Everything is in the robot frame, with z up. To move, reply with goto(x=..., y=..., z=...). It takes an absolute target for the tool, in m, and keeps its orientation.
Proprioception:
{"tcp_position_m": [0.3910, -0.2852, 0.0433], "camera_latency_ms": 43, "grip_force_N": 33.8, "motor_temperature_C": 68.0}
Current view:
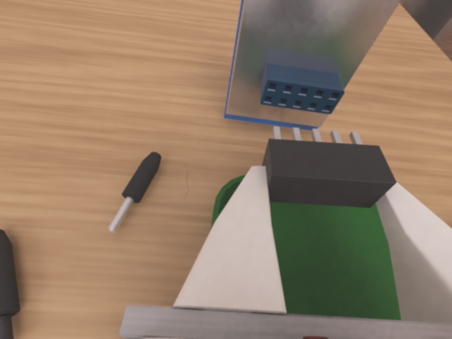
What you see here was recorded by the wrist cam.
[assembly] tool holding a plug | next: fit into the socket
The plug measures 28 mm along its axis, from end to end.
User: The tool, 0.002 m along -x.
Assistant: goto(x=0.3890, y=-0.2852, z=0.0433)
